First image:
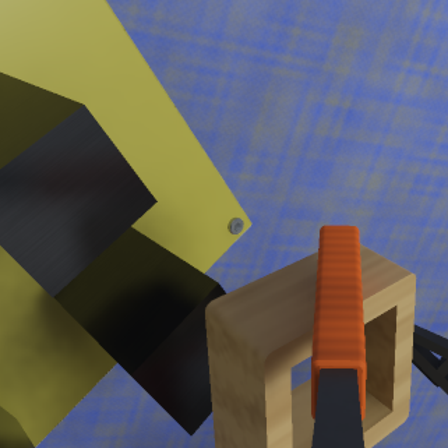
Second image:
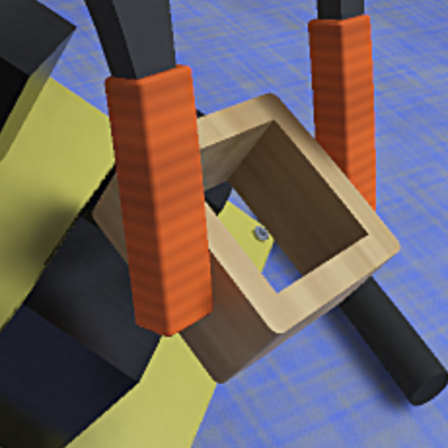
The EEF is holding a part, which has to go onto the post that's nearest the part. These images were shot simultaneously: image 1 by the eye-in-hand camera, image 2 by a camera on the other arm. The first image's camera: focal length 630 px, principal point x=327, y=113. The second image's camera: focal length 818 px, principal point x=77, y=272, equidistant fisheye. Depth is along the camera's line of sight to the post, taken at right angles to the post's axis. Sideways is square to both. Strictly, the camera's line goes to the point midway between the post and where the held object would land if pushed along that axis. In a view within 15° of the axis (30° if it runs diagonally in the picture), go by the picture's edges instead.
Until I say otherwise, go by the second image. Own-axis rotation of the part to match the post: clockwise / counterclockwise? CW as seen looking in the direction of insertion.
counterclockwise
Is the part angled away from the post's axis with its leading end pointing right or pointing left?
right
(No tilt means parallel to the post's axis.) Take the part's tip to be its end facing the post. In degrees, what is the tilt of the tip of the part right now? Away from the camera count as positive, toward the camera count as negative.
+4°
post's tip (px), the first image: x=204, y=360
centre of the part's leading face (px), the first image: x=286, y=342
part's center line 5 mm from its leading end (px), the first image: x=302, y=355
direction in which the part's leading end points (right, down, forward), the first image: [-0.66, -0.24, 0.71]
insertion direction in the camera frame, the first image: [-0.68, -0.17, 0.72]
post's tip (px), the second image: x=108, y=295
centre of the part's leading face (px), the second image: x=224, y=257
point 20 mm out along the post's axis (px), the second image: x=159, y=237
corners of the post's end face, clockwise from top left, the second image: x=80, y=216, x=185, y=289, x=139, y=382, x=22, y=303
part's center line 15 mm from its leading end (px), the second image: x=267, y=209
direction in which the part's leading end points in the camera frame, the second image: [-0.32, 0.50, 0.80]
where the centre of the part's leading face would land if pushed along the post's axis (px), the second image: x=169, y=311
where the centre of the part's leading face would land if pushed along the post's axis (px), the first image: x=231, y=305
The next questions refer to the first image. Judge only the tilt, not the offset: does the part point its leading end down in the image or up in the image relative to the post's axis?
up
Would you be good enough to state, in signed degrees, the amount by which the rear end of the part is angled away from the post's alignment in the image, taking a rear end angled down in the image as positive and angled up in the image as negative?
+4°
